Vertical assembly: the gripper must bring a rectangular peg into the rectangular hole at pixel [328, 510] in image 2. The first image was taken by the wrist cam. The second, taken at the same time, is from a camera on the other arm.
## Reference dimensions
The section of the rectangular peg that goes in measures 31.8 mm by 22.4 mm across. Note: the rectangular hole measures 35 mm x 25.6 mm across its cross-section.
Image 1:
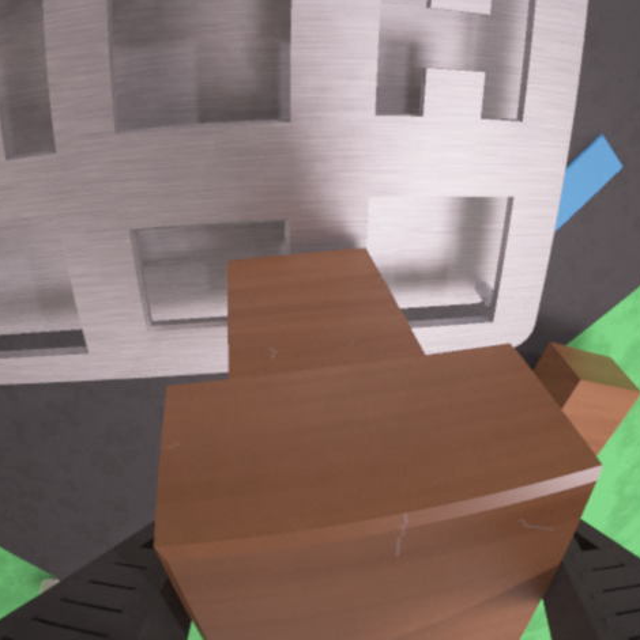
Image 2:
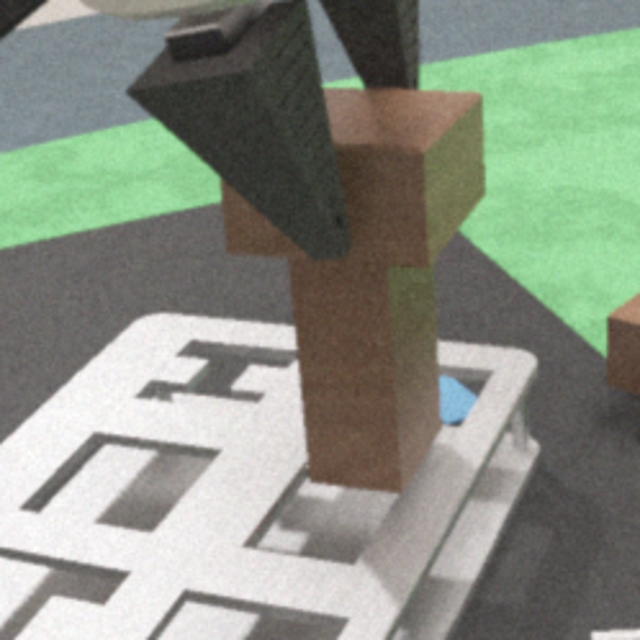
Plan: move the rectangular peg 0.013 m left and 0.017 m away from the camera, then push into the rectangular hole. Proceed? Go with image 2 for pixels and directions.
Not yet. That move goes the wrong way. Shift the rectangular peg 0.013 m left and 0.017 m towards the camera. Then push it straight in.
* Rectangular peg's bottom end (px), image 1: (299, 296)
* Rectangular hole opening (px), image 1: (213, 277)
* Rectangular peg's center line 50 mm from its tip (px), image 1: (338, 445)
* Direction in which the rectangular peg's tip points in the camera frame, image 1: [-0.24, -0.50, 0.83]
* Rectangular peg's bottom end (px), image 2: (377, 454)
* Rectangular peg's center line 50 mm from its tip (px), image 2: (363, 257)
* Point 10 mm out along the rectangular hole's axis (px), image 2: (324, 473)
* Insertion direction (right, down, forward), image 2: [0.04, 0.87, 0.49]
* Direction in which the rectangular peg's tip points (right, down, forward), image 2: [0.03, 0.89, 0.46]
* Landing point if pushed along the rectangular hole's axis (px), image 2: (378, 467)
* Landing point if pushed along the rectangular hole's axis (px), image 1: (298, 289)
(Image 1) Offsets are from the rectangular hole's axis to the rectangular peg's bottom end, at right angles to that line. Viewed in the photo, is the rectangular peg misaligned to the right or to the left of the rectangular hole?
Right
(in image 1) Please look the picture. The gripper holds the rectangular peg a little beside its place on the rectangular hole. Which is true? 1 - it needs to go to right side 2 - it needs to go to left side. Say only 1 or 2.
2
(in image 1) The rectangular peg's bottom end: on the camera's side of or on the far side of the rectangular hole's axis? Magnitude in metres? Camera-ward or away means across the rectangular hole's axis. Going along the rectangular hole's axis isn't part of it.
Far side, 0.004 m
